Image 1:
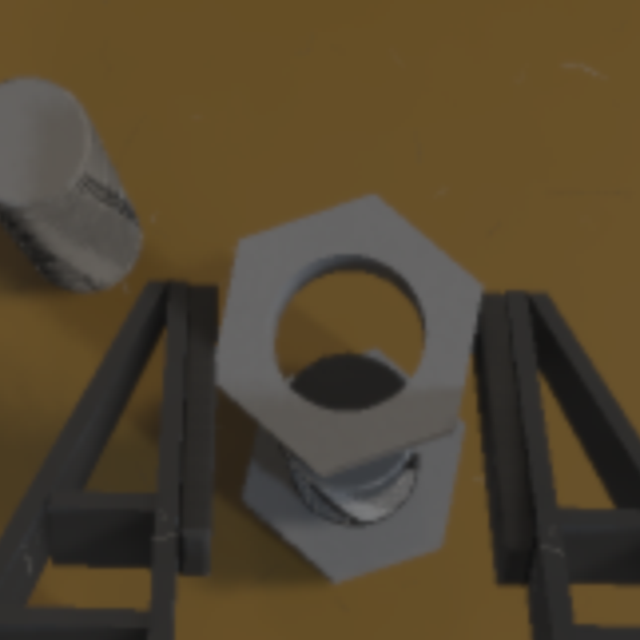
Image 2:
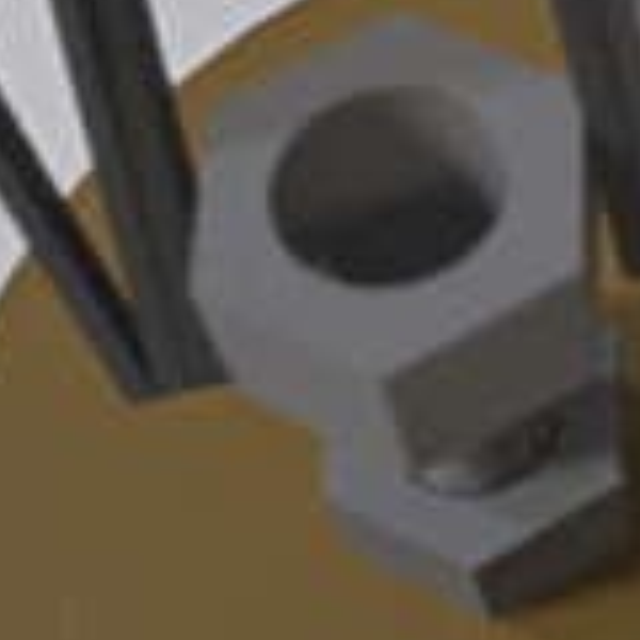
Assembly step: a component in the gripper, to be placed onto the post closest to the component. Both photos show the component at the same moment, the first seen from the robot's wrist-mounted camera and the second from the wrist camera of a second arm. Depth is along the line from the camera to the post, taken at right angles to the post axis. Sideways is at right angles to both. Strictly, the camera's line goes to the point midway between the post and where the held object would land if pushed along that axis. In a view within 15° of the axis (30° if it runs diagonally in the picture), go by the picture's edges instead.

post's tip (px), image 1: [347, 421]
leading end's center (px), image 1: [349, 345]
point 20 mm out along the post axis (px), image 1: [341, 381]
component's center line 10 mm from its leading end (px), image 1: [346, 332]
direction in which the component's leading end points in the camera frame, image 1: [0.10, 0.11, 0.99]
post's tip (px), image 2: [407, 206]
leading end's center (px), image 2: [420, 295]
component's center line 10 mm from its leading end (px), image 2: [388, 187]
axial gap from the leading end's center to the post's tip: 1.0 mm
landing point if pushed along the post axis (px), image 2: [423, 304]
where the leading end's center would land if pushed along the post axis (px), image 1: [349, 347]
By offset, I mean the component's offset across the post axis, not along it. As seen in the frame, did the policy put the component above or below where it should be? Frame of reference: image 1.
Above
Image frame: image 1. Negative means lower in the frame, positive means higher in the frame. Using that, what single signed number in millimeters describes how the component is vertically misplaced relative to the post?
+6.1 mm
